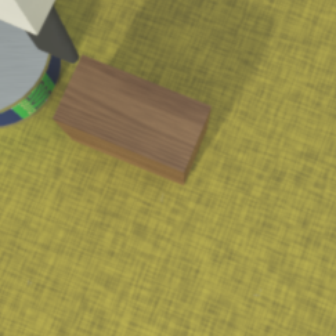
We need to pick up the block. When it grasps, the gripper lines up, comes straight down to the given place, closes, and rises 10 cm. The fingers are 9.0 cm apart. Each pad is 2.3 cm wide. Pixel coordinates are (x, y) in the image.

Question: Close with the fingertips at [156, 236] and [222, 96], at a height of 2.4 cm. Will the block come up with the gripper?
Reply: Yes
